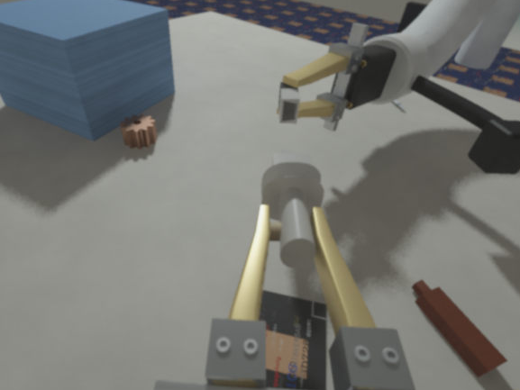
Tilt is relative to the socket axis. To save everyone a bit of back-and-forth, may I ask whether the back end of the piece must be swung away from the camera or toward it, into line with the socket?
Toward
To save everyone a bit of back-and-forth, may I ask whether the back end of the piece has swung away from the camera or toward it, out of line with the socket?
Away
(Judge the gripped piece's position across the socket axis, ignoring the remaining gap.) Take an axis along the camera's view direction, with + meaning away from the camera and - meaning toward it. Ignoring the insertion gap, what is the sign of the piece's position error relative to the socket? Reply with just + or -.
+
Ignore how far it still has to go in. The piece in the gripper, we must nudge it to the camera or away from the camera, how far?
To the camera, 4.9 mm.
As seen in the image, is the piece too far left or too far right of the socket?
Too far left
